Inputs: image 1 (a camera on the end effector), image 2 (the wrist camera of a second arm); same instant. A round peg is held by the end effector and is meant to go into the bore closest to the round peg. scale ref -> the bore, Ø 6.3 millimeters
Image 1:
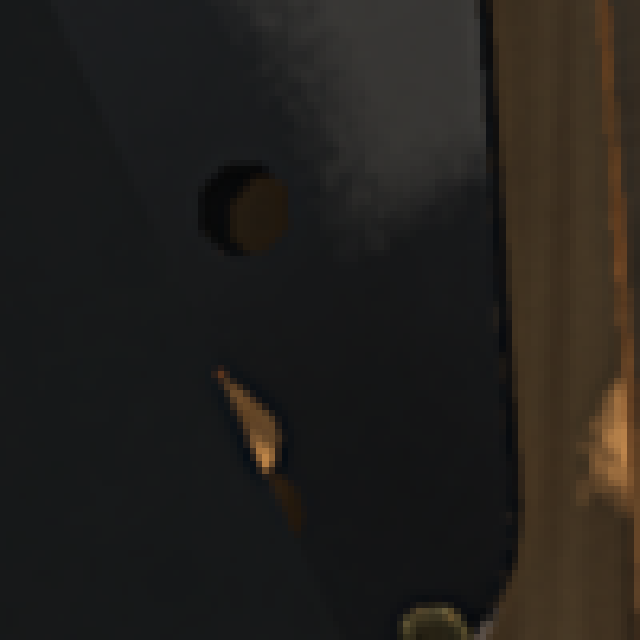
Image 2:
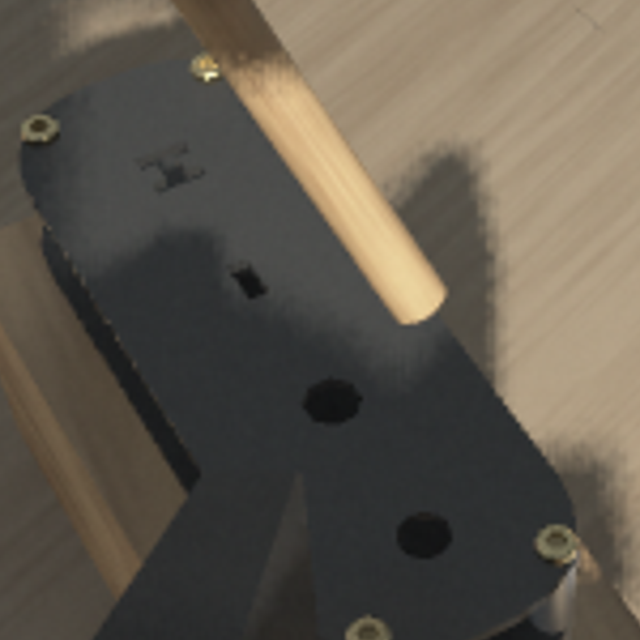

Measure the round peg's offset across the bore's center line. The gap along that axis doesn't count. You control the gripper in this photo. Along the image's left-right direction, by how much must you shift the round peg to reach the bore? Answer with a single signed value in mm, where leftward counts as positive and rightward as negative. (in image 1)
+3.6 mm

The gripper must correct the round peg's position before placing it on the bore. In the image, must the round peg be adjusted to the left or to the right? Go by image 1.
To the left

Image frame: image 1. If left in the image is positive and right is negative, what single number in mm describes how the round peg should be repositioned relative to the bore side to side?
+3.6 mm

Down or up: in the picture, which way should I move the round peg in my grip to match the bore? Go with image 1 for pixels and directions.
down

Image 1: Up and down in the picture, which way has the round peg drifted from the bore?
Up

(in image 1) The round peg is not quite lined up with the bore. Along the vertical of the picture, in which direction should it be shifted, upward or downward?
Downward
